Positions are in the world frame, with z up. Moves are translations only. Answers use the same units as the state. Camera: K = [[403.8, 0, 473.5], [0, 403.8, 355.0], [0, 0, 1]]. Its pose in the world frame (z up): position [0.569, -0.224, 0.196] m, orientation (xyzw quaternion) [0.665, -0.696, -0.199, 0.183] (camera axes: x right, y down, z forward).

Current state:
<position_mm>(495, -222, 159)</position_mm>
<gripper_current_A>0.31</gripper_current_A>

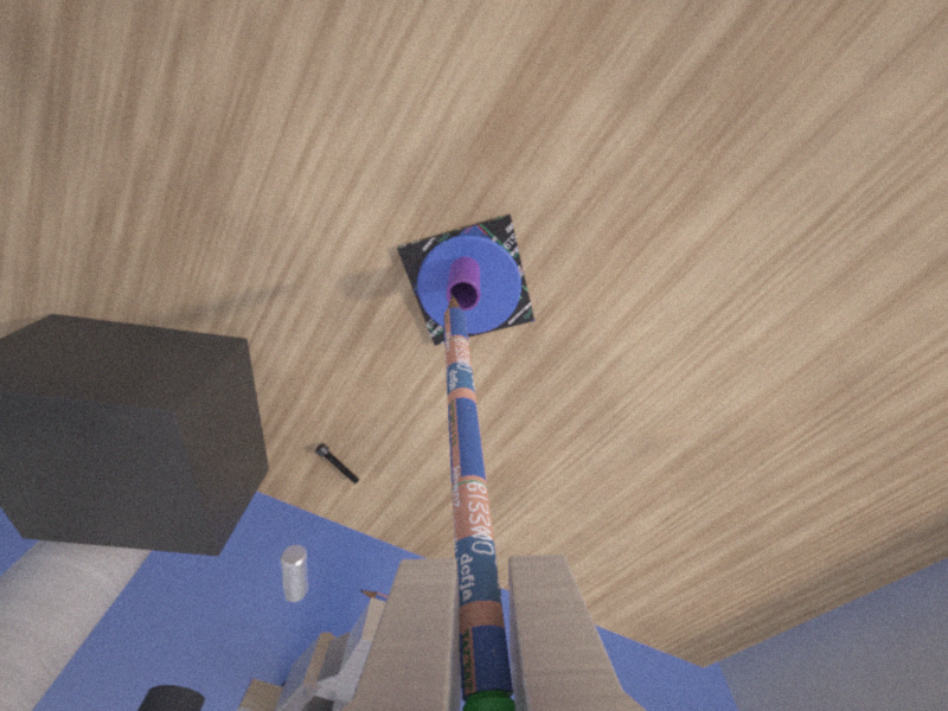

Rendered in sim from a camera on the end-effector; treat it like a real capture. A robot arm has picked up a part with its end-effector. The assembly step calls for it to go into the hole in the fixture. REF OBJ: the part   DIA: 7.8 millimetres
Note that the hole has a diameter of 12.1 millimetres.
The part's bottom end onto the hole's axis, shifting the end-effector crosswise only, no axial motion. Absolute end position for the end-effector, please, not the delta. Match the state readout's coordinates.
(489, -225, 159)
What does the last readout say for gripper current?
0.31 A
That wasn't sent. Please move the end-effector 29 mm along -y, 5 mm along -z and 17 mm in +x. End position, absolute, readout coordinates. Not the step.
(512, -251, 154)
